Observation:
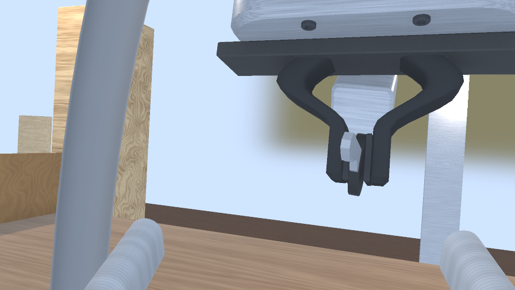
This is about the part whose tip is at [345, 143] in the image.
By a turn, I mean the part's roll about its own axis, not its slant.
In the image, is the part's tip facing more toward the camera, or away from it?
toward
